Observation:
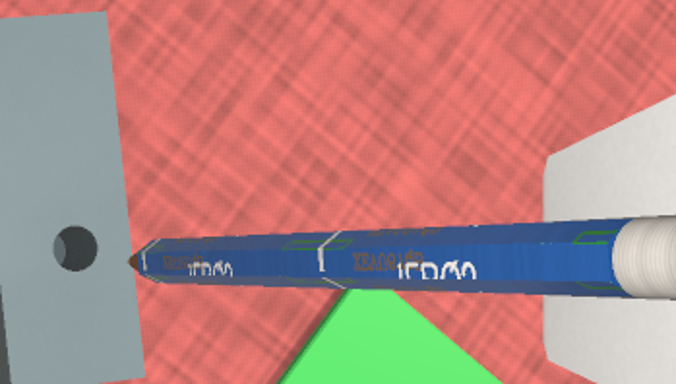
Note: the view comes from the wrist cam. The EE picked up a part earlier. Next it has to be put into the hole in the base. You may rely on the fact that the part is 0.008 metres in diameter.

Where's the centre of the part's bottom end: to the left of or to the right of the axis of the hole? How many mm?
Right, 3 mm
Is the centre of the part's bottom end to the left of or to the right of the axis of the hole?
Right
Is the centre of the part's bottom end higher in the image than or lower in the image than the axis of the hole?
Lower
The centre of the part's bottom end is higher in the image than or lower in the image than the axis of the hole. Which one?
Lower
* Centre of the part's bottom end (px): (128,261)
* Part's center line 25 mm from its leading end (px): (189,261)
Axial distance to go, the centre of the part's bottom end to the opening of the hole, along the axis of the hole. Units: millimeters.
Hard to tell from nearly end-on: about 19 to 48 mm. A look from the side would help.
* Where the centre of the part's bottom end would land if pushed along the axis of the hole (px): (86,262)
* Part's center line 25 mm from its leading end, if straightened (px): (164,260)
